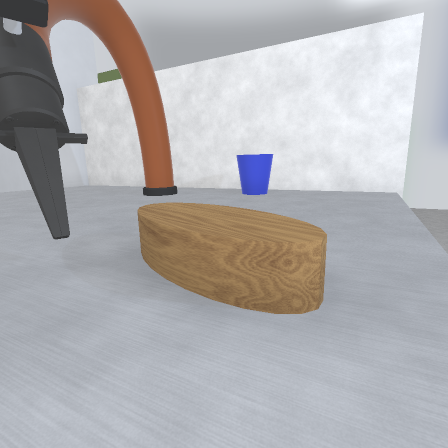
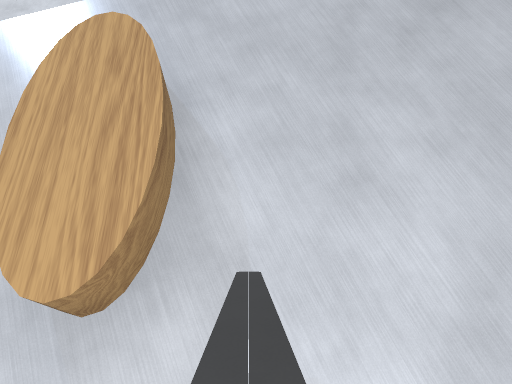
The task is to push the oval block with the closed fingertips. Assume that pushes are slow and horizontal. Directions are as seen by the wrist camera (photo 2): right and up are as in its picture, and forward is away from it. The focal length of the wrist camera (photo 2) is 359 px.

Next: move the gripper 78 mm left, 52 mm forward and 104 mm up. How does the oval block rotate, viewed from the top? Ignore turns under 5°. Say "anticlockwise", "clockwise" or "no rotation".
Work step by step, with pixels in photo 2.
The push goes from (248, 275) to (127, 93).
In photo 2, it goes mostly up.
The center of mass is at (98, 145).
The push's line passes right of the center of mass.
Pushing up, right of the center of mass, turns it counterclockwise.
Answer: anticlockwise
